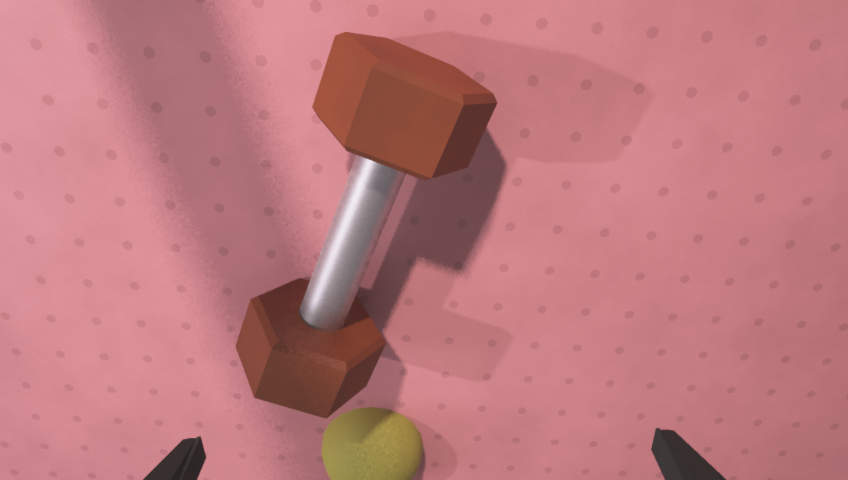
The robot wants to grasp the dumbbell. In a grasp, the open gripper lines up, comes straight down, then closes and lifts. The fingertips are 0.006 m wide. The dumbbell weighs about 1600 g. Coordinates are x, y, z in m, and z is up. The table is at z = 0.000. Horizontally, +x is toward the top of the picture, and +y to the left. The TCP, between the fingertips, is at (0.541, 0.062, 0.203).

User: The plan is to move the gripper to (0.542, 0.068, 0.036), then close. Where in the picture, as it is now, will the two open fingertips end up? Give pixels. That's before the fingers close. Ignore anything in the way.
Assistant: (313, 155) and (504, 152)

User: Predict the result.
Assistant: It slips out of the fingers as they lift.

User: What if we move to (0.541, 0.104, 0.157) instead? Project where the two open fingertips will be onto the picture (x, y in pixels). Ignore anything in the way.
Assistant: (98, 313) and (428, 307)

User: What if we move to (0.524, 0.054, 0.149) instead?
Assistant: (302, 345) and (601, 340)

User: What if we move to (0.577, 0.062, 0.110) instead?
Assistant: (284, 124) and (564, 119)

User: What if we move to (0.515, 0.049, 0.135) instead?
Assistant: (330, 339) and (601, 334)
